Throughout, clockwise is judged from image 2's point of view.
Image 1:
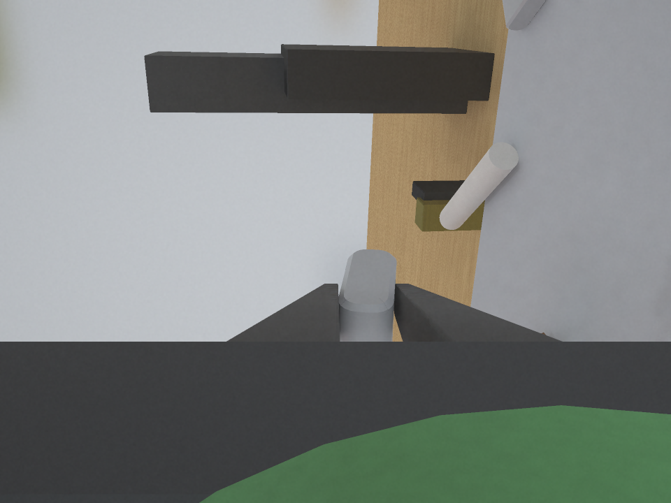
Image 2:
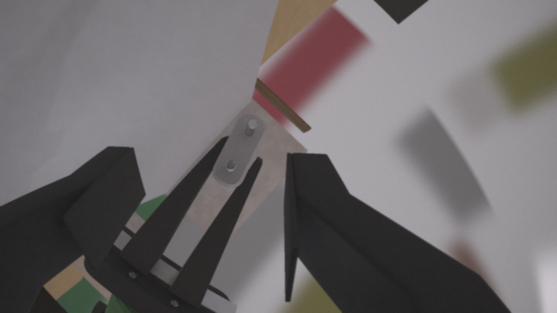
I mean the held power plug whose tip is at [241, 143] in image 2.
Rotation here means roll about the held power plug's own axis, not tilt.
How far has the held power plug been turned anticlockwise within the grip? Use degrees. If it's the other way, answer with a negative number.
+7.7
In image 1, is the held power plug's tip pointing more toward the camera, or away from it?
Away
